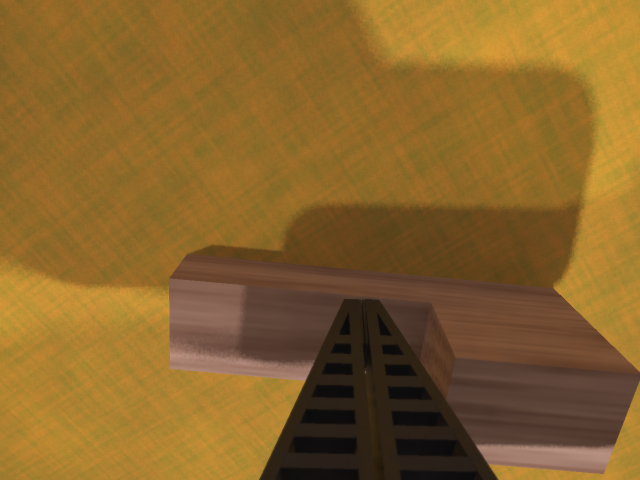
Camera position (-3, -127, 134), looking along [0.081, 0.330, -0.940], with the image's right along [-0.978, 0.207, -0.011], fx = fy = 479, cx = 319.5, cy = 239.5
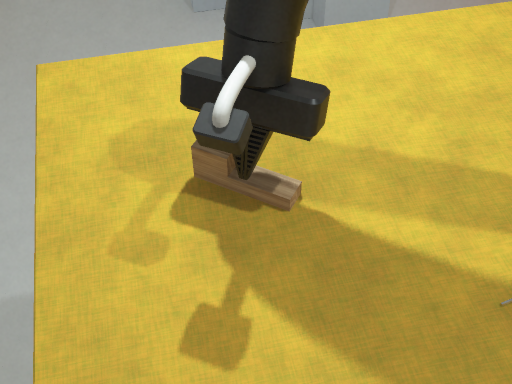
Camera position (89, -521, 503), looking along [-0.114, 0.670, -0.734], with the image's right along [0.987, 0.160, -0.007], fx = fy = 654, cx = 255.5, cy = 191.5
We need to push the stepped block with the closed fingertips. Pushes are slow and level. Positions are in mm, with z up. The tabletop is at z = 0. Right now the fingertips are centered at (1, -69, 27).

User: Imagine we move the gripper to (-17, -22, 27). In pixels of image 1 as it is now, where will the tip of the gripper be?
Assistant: (450, 446)

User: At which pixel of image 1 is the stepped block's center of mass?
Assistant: (414, 345)

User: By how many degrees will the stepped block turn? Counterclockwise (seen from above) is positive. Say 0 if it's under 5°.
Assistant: 14

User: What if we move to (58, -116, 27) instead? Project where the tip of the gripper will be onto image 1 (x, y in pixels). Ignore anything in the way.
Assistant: (76, 178)
